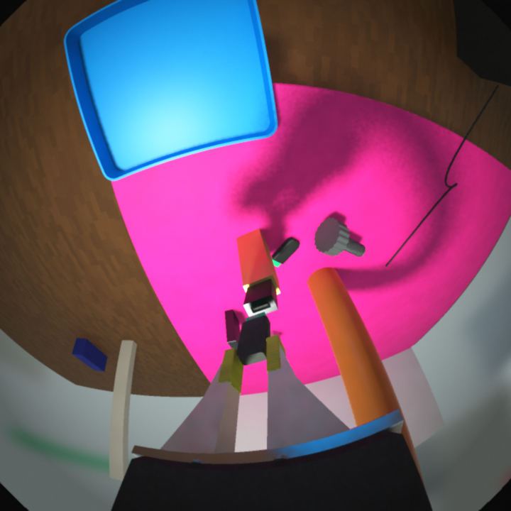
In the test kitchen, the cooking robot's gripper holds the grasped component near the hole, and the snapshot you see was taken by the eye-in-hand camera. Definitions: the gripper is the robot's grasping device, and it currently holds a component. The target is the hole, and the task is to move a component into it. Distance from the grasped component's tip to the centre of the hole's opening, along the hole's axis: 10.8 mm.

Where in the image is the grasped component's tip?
[256, 317]
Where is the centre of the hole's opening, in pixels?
[260, 307]
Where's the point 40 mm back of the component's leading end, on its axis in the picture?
[253, 349]
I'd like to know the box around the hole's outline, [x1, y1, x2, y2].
[250, 301, 271, 313]
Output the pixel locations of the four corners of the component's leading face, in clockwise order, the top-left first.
[245, 317], [264, 311], [267, 316], [248, 323]
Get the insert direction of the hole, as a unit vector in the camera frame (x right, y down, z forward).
[0.06, -0.24, 0.97]
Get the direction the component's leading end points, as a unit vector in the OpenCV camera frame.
[0.05, -0.25, 0.97]
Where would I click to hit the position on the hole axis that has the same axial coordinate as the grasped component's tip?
[260, 313]
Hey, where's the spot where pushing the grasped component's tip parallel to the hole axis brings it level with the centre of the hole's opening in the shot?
[257, 310]
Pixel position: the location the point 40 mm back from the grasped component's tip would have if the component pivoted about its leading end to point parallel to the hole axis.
[253, 348]
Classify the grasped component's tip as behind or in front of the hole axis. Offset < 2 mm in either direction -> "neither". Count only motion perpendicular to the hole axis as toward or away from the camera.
behind
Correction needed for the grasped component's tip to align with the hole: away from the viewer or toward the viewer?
toward
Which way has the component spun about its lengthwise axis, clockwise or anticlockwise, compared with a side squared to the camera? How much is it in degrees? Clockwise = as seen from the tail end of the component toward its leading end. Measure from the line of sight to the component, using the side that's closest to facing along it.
anticlockwise, 27.5°
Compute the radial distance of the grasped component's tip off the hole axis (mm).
5 mm
